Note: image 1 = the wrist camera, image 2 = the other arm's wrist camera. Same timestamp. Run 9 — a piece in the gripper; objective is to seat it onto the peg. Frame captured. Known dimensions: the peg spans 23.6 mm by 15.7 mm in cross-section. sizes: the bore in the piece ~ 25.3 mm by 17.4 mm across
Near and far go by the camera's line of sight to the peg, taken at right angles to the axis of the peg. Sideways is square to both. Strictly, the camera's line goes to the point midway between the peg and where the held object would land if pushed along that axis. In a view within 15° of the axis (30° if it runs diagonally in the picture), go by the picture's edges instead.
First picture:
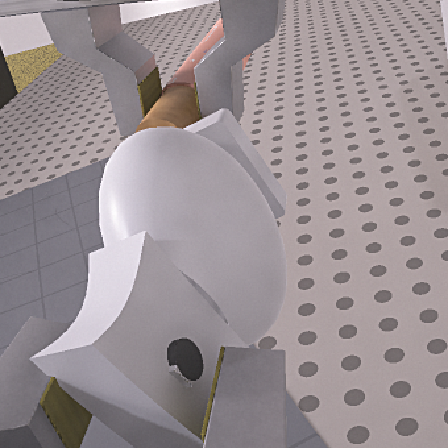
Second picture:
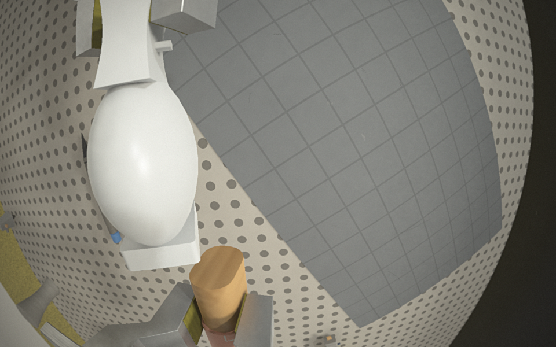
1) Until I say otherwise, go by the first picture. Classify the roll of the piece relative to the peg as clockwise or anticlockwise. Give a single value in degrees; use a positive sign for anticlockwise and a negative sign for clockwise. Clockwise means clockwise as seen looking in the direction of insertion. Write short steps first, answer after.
Across its leading end, its midline runs from (189, 125) to (252, 213)
Matched to the peg, that would run from (218, 119) to (225, 217)
So it's rolled about 30° anticlockwise
Answer: 30

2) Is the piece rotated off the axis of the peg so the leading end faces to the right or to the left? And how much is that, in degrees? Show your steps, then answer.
Leading end at (222, 171)
50 mm back along its center line: (179, 296)
If it were straight, that would be at (173, 295)
The difference has a component of 5.9 px to the right
At about 4.89 px/mm, that's 5.9 / 4.89 = 1.2 mm
Its tail end leans asin(1.2 / 50) = 1° that way, so its leading end points to the left
Answer: Left, 1 deg

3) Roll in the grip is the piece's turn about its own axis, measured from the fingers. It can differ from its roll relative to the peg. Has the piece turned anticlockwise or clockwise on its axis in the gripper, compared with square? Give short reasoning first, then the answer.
Across its leading end, its midline runs from (189, 125) to (252, 213)
Square in the fingers, that would run from (218, 119) to (225, 217)
So it's rolled about 30° anticlockwise
Answer: Anticlockwise
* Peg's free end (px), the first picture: (161, 154)
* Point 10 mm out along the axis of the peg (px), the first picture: (150, 171)
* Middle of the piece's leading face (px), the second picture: (166, 240)
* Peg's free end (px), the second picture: (217, 265)
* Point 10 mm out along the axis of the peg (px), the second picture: (212, 242)
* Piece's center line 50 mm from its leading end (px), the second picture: (139, 98)
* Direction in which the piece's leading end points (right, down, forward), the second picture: [0.03, 0.95, 0.32]
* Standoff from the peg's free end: 6.4 mm
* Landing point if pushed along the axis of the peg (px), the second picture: (170, 253)
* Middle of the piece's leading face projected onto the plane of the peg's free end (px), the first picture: (226, 159)
